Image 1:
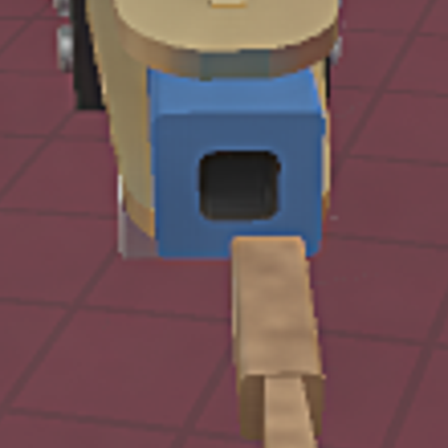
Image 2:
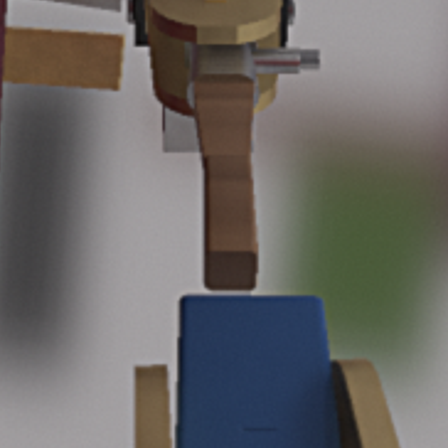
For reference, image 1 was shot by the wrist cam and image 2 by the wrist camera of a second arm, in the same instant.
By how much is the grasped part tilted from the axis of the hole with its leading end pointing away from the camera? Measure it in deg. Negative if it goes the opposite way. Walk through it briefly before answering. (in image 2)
Leading end at (231, 271)
50 mm back along its center line: (221, 61)
If it were straight, that would be at (222, 54)
The difference has a component of 7.7 px away from the camera
At about 5.99 px/mm, that's 7.7 / 5.99 = 1.3 mm
Its back end leans asin(1.3 / 50) = 1° that way, so its leading end points towards the camera
So: -1

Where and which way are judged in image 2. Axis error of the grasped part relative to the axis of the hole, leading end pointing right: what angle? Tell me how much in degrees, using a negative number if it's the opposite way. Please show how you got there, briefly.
Leading end at (231, 271)
50 mm back along its center line: (221, 61)
If it were straight, that would be at (222, 54)
The difference has a component of 0.9 px left
At about 6.87 px/mm, that's 0.9 / 6.87 = 0.1 mm
Its back end leans asin(0.1 / 50) = 0° that way
So: 0

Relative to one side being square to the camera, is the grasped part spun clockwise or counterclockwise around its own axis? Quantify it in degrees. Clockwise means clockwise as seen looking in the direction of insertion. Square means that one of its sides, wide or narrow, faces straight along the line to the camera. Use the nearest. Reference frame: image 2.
3 deg counterclockwise

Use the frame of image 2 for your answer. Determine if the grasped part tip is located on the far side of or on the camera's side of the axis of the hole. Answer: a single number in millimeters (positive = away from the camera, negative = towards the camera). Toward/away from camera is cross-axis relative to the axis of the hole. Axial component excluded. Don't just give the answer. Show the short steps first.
Image 2: leading end at (231, 271), hole at (248, 347)
Image 1: leading end at (266, 265), hole at (239, 186)
Let g be the gap along the axis, d the offset away from image 2's camera, and s the offset to the right in image 2
s ≈ -1.5 mm
In image 2 it looks 8.1 mm out along the axis: 0.69 g - 0.72 d - 0.01 s = 8.1
In image 1 it looks 1.2 mm across the axis (right is positive): -0.98 d + 0.2 s = 1.2
Solving: g = 10.1 mm, d = -1.5 mm
So: -1.5

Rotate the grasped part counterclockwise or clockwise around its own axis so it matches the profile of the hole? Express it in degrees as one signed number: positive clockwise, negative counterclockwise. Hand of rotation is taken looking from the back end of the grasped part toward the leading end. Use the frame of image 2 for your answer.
0

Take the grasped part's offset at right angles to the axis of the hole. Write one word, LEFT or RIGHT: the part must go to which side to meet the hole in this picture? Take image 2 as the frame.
RIGHT
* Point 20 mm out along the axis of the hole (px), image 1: (258, 316)
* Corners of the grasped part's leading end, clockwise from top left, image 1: (229, 234), (304, 233), (302, 295), (229, 296)
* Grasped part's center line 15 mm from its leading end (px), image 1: (278, 374)
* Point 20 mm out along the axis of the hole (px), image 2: (242, 226)
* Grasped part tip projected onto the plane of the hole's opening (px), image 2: (233, 336)
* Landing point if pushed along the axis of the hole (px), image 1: (256, 202)

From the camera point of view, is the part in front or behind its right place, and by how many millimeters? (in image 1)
Behind, 1.8 mm

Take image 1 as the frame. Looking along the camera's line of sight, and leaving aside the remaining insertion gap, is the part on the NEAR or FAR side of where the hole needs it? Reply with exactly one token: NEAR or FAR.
FAR
